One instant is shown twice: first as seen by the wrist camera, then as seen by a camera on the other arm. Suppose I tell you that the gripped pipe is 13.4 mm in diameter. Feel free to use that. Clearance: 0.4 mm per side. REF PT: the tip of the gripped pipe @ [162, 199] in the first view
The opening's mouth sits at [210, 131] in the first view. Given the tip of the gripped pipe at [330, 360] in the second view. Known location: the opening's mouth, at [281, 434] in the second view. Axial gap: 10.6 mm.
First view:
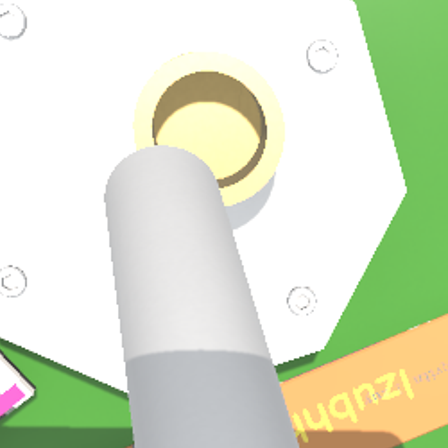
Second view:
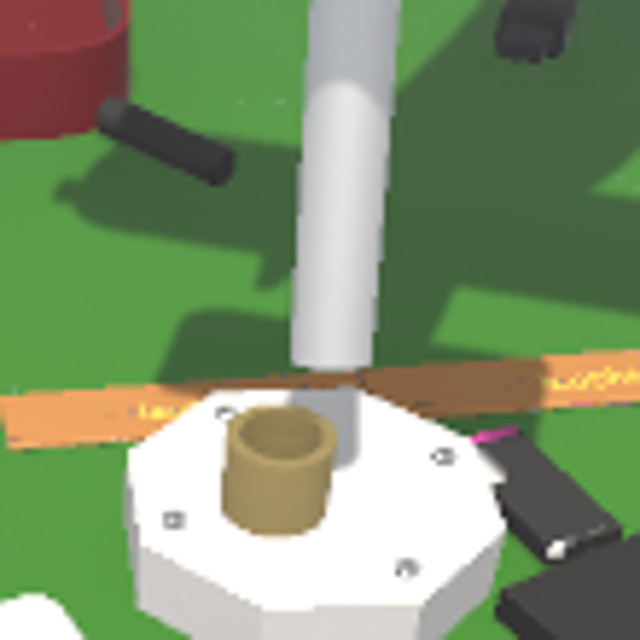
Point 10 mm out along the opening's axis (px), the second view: [287, 382]
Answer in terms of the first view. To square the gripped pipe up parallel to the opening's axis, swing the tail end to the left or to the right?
Left
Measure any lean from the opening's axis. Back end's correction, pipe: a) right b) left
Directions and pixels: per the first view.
b
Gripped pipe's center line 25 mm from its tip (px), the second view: [341, 197]
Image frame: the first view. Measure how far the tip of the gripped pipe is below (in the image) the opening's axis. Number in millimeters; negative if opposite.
6.9
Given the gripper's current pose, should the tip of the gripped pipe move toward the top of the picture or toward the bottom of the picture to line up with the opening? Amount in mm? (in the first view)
6.9 mm up
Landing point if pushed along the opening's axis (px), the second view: [322, 416]
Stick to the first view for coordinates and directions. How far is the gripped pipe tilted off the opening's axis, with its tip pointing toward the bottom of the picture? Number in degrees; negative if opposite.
-19
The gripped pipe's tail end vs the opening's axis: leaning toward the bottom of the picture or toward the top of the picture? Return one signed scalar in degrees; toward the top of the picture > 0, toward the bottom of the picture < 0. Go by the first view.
-19
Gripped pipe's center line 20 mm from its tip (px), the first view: [181, 287]
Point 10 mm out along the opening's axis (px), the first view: [212, 137]
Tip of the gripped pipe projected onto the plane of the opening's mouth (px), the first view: [163, 188]
